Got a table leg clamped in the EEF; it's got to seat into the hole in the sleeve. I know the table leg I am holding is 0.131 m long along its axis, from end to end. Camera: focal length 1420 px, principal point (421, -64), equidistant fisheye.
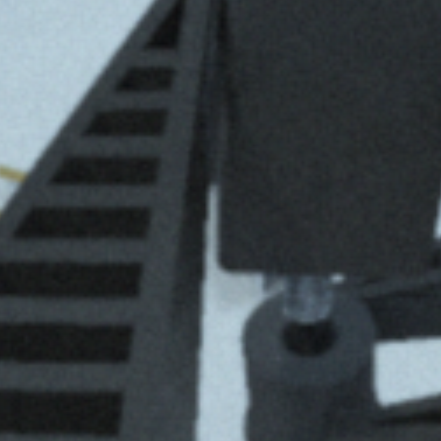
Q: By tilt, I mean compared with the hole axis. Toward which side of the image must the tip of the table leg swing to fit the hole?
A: Right

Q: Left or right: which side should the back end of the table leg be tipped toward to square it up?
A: Left

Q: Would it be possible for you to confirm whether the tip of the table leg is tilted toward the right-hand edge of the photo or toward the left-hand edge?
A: It is tilted toward the left-hand edge.

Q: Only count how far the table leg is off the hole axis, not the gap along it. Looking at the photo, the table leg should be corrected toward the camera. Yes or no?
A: No

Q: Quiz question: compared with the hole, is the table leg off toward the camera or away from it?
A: Toward it

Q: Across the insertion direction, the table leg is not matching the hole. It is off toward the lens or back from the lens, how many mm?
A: Toward the lens, 3.5 mm.
